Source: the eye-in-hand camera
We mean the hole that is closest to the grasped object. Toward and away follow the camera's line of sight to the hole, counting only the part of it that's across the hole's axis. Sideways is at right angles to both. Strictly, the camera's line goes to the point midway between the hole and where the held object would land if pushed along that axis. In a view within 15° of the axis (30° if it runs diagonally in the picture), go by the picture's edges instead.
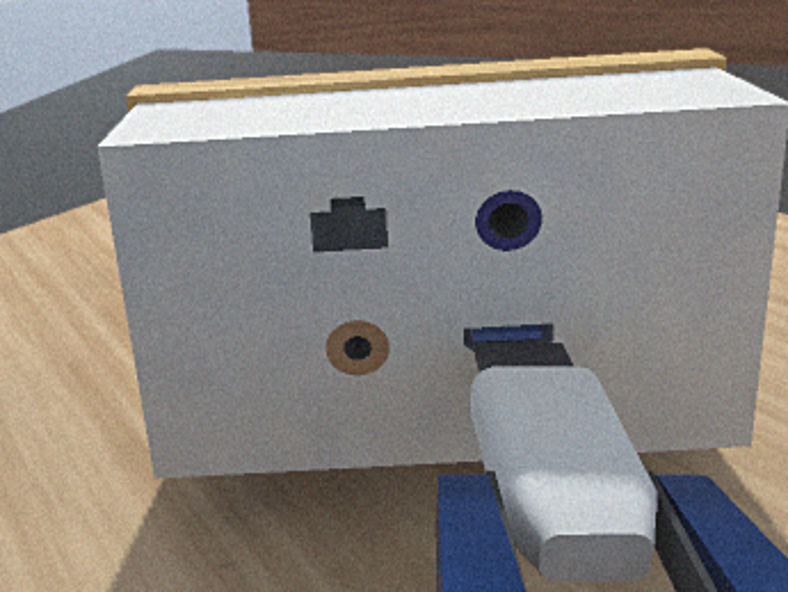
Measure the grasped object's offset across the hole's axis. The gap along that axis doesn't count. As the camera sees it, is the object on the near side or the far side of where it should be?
the far side
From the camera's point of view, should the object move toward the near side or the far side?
Toward the near side.
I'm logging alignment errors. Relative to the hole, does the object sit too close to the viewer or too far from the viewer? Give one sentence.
It sits too far from the viewer.
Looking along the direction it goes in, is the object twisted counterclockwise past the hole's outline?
No.
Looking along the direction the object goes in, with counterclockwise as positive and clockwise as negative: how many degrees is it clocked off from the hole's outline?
-4°
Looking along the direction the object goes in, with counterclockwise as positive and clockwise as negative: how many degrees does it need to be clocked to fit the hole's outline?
4°
